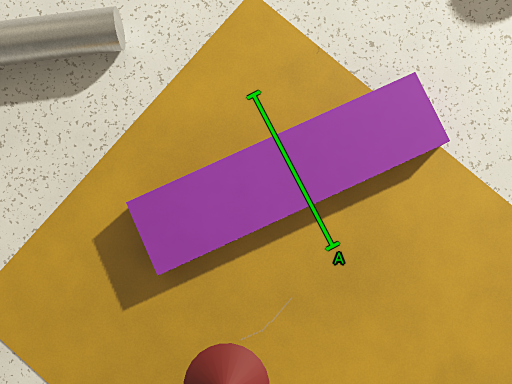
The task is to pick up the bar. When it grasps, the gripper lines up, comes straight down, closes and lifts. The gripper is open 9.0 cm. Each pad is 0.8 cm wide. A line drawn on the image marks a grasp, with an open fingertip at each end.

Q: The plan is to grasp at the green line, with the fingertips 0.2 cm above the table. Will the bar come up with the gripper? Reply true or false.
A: true

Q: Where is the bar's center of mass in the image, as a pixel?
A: [288, 173]
